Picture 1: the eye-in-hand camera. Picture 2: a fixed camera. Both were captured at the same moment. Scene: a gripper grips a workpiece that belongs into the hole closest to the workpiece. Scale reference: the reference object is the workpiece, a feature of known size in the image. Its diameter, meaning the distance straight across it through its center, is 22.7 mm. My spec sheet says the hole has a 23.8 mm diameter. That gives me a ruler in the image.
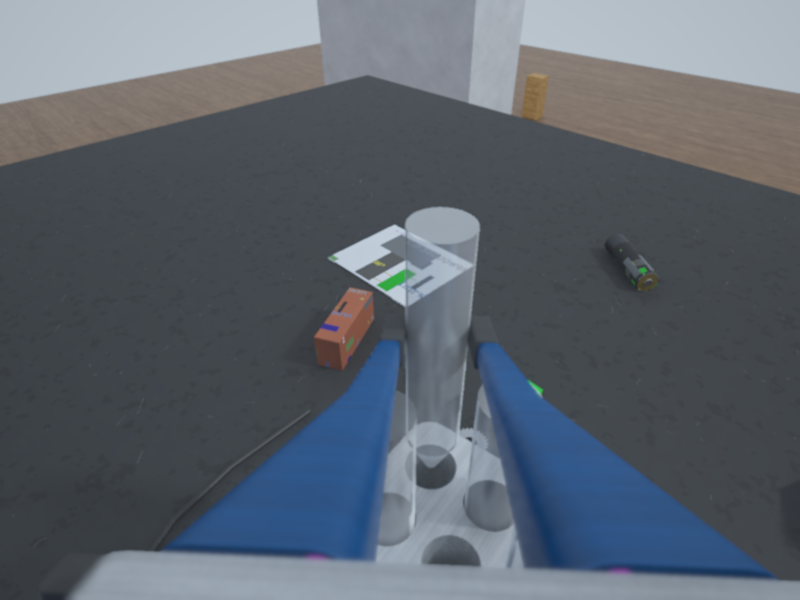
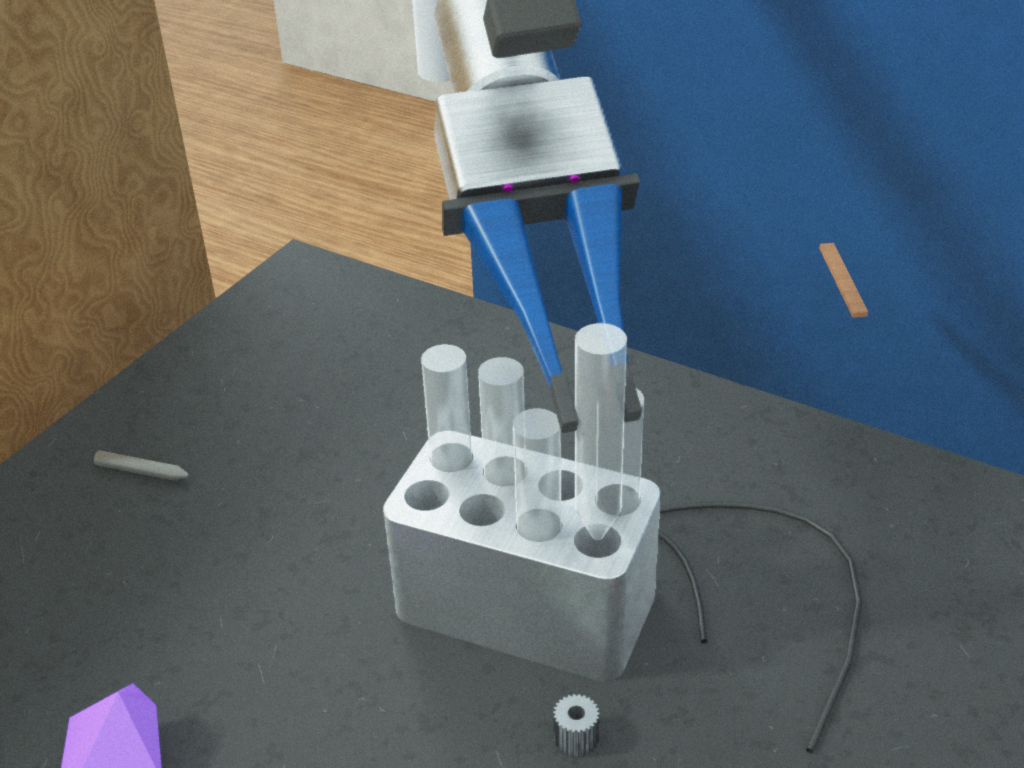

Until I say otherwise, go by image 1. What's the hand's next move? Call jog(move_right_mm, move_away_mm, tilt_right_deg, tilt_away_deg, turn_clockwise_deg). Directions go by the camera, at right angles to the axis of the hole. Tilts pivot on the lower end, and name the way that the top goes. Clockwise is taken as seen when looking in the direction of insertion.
jog(0.0, 0.1, 0, 0, 0)
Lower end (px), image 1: [430, 462]
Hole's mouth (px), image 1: [430, 466]
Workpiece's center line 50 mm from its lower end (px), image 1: [434, 387]
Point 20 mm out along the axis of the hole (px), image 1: [431, 439]
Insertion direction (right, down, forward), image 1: [0.01, 0.79, 0.61]
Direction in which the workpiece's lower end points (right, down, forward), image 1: [0.01, 0.79, 0.61]
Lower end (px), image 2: [597, 535]
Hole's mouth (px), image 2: [597, 540]
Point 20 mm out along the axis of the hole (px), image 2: [598, 512]
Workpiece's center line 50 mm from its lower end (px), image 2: [598, 461]
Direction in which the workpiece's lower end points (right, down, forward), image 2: [0.03, 0.78, 0.63]
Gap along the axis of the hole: 3.3 mm
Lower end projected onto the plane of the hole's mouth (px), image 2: [597, 540]
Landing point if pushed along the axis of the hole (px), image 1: [430, 466]
